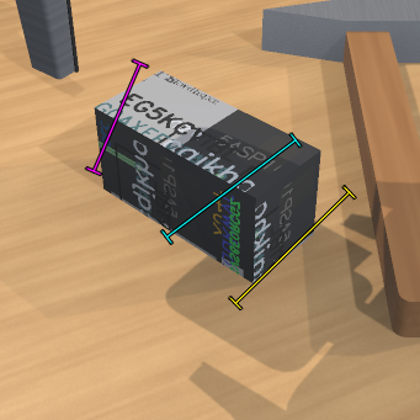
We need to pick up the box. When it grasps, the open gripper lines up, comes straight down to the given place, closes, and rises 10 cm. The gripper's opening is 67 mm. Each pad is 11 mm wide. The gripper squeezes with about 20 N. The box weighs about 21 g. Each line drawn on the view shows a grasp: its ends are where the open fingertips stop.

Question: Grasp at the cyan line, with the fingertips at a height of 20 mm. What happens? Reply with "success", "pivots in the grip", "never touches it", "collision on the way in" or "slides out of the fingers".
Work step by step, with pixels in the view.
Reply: Open fingertips: (166, 237) and (295, 140)
Way in: clear.
The fingers overlap it by 16 mm from their tips.
Width at the pads: 31 mm
Once gripped, the pads press on it head-on.
Weight: about 21 g
Center of mass: (204, 171), 14 mm horizontally from the middle of where it's gripped
The pads can hold that.
Answer: success
